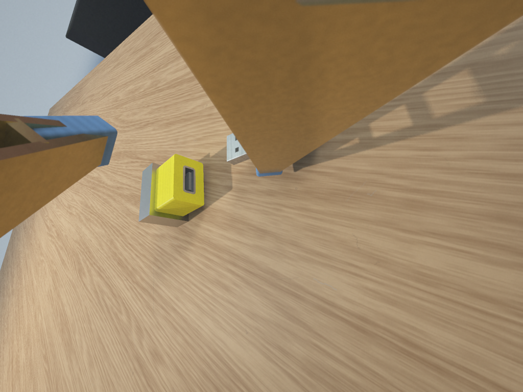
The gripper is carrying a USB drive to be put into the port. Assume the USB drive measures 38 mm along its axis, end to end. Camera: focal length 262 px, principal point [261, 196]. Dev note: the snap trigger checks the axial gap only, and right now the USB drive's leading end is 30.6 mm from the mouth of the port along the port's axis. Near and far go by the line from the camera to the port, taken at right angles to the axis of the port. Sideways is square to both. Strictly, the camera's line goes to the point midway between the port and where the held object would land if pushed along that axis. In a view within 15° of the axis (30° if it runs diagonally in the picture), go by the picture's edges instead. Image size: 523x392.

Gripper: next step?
Tilt the USB drive's tail end 8.9° toward the top of the picture, pivoting on its tip. Shift the USB drive 0.0005 m toward the bottom of the picture. Then push it straight in.
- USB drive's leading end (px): [230, 150]
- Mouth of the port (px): [189, 179]
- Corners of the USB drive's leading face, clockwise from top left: [226, 135], [233, 140], [233, 165], [226, 161]
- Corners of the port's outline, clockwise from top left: [185, 167], [193, 170], [193, 192], [184, 190]
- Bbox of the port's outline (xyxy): [184, 167, 193, 192]
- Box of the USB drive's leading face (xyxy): [226, 135, 233, 165]
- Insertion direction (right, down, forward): [-0.72, 0.34, 0.60]
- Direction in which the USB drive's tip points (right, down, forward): [-0.81, 0.22, 0.54]
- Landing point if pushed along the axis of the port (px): [189, 178]
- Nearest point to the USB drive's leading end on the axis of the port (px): [230, 151]
